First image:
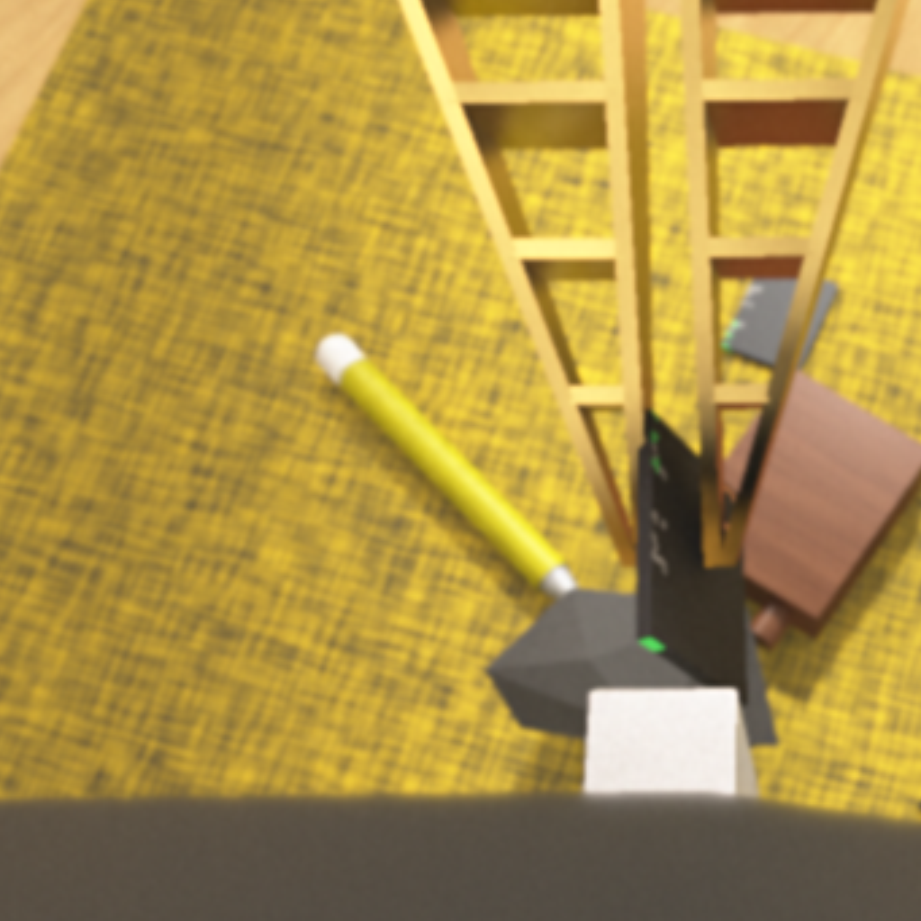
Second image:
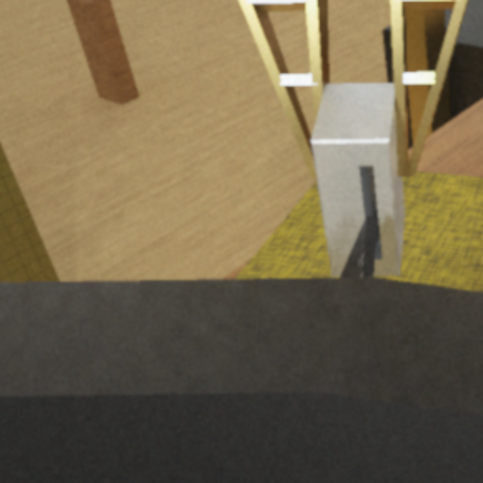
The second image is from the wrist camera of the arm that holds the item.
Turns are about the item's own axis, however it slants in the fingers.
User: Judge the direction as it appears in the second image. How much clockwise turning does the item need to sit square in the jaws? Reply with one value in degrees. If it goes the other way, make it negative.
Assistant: -24
